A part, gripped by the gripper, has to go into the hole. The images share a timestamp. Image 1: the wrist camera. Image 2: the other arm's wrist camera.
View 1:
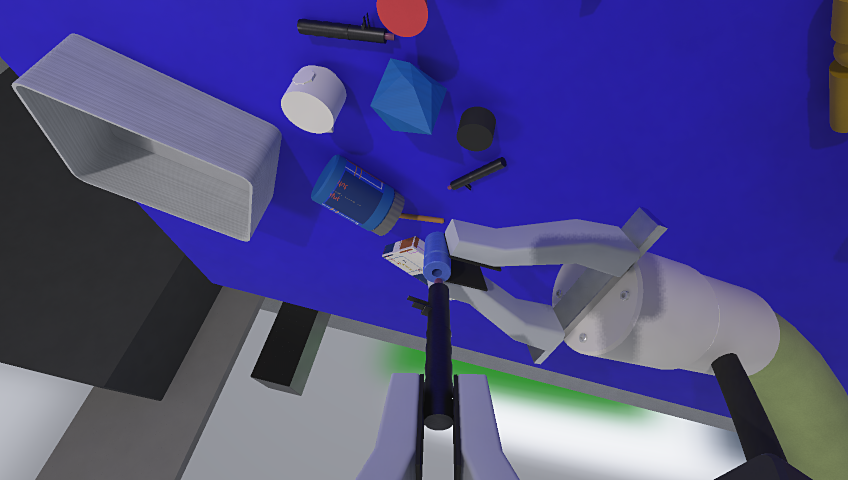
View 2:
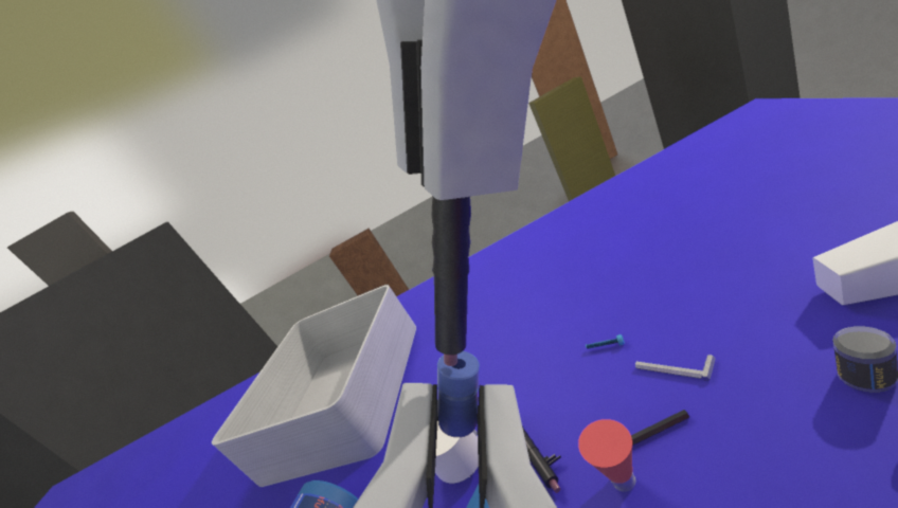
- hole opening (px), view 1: (437,272)
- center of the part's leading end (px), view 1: (438,281)
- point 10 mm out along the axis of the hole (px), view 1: (436,287)
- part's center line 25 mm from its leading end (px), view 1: (438,323)
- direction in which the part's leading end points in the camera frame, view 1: [0.02, -0.56, 0.83]
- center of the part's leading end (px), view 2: (450,361)
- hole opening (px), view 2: (458,363)
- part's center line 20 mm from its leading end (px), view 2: (450,303)
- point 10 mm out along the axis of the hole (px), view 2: (458,336)
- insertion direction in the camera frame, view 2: [-0.01, 0.89, 0.45]
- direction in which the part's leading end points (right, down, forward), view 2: [-0.01, 0.89, 0.45]
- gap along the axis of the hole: 2.4 mm
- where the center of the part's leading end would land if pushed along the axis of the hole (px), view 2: (450,367)
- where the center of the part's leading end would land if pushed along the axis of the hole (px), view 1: (438,277)
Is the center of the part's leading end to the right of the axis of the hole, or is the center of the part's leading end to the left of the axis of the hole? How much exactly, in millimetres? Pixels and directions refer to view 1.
right, 0.8 mm
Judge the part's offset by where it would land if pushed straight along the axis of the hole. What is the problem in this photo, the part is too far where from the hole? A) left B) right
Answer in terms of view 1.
B
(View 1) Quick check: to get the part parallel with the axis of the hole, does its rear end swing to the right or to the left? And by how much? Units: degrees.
0°
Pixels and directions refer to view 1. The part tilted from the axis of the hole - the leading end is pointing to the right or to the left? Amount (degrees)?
0°
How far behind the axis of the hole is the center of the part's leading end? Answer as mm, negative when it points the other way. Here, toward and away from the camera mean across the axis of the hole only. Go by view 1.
2.8
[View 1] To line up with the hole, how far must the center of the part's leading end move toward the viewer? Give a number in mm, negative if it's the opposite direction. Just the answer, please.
2.8
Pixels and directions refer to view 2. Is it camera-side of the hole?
Yes.
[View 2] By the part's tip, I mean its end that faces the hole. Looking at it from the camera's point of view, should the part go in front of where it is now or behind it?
behind
